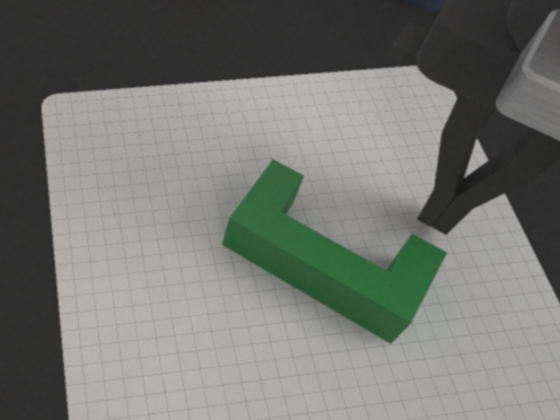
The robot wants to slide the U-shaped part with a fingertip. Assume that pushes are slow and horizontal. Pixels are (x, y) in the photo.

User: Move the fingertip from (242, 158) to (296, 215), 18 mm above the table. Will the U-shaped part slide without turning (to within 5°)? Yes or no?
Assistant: Yes
